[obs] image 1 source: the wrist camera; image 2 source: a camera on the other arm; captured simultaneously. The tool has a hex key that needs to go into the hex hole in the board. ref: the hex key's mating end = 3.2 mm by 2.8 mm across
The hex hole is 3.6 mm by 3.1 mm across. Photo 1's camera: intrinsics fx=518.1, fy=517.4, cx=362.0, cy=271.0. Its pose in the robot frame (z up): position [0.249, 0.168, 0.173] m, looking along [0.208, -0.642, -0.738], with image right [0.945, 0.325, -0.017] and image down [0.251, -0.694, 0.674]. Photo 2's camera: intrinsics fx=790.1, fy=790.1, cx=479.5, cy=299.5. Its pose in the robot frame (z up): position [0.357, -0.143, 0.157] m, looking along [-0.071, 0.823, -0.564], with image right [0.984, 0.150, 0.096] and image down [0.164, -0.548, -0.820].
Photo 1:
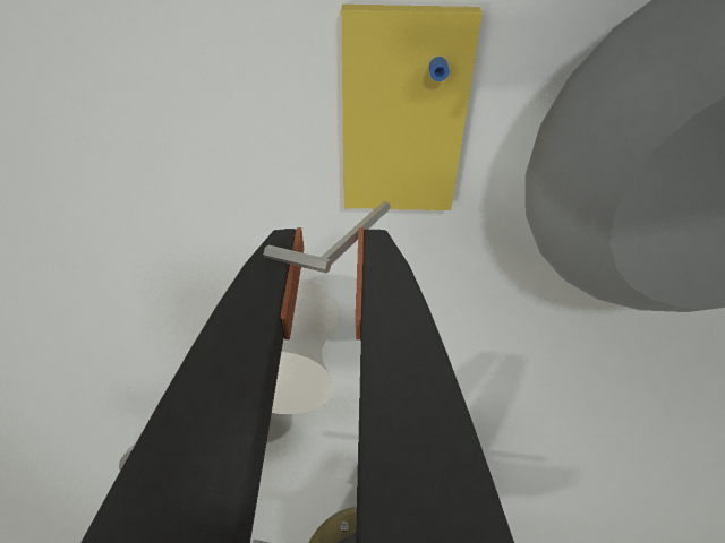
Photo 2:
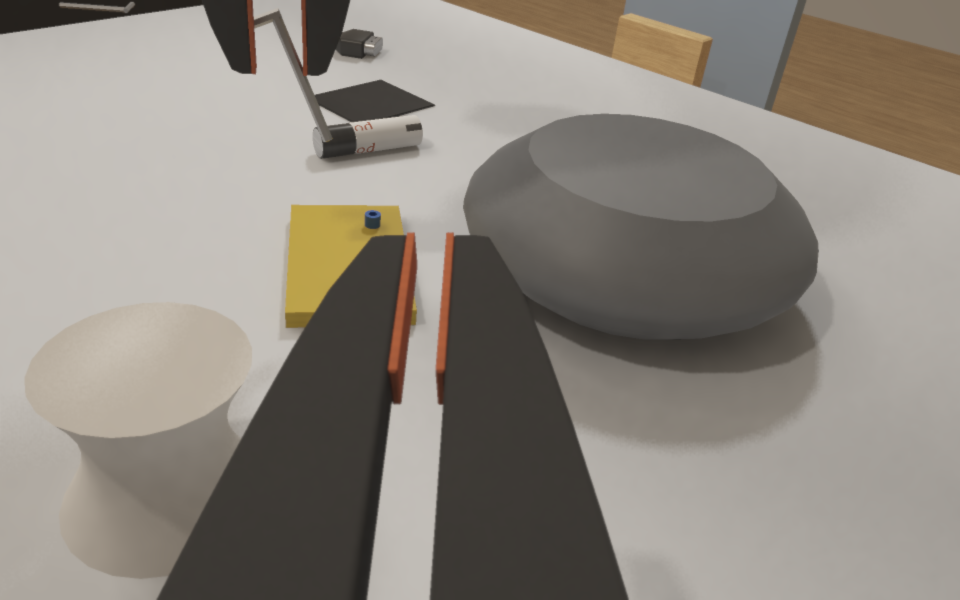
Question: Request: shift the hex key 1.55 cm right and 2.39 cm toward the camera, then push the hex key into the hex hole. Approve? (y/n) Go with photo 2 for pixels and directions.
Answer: No. That move goes the wrong way. Tilt the hex key's tail end 23 degrees right and 14 degrees toward the camera, pivoting on its leading end. Shift the hex key 1.55 cm right and 2.39 cm away from the camera. Then slide it straight in.
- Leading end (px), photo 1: [385, 205]
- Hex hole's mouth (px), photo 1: [439, 72]
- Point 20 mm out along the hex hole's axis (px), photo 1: [446, 99]
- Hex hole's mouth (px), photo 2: [372, 213]
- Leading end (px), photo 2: [328, 140]
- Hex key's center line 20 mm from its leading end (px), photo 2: [302, 80]
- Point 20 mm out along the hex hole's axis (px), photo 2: [373, 165]
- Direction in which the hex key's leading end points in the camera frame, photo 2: [0.32, 0.86, 0.39]
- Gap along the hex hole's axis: 3.96 cm
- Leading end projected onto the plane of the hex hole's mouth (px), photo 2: [329, 245]
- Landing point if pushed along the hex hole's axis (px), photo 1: [384, 138]
